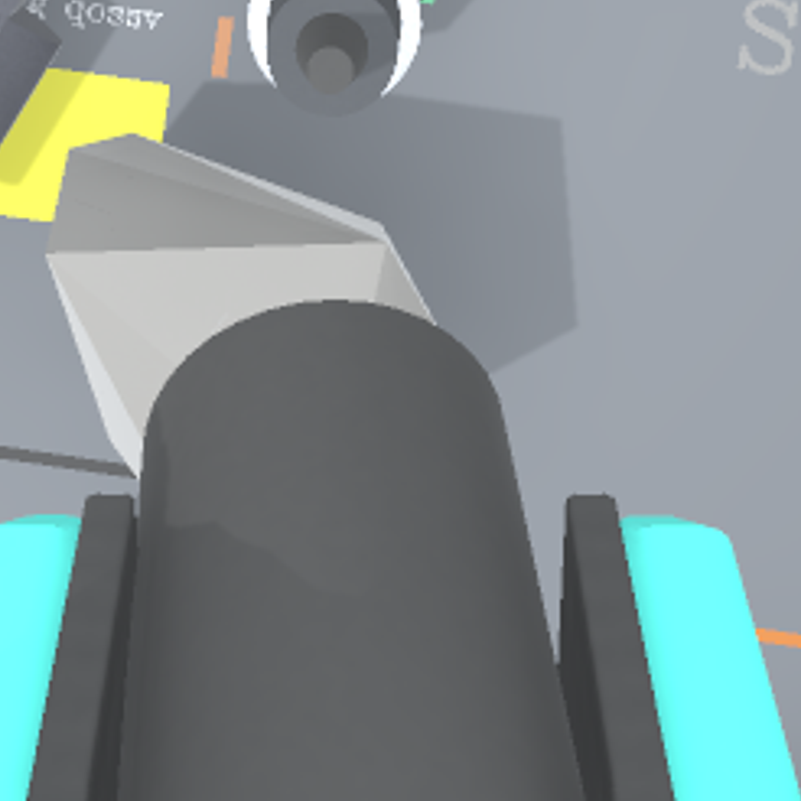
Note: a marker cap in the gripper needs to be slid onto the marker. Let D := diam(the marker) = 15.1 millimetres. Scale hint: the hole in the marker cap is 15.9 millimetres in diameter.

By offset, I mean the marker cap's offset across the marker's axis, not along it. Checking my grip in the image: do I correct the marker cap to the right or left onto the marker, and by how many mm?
Left, 1.1 mm
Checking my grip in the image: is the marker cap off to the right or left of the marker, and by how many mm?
Right, 1.1 mm
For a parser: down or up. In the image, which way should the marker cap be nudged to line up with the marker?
up
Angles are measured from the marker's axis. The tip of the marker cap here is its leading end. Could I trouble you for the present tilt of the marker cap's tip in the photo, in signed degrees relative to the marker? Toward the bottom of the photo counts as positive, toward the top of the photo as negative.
-21°
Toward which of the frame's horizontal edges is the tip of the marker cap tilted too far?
Toward the top edge
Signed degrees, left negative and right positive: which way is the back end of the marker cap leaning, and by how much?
+4°
